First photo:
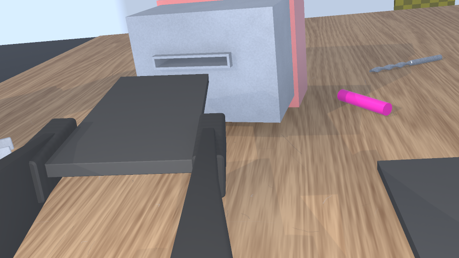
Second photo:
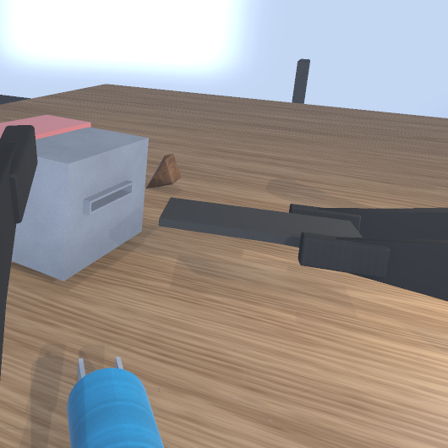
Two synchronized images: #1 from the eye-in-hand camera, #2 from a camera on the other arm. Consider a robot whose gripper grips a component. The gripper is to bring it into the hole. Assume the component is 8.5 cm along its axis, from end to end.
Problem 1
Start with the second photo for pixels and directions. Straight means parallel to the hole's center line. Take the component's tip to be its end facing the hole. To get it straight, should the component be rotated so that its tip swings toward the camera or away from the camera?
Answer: Away from the camera

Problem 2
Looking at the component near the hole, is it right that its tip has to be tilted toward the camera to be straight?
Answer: No

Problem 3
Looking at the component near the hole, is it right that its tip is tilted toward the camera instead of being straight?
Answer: Yes

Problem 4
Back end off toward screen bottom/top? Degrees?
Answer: Toward screen top, 7°
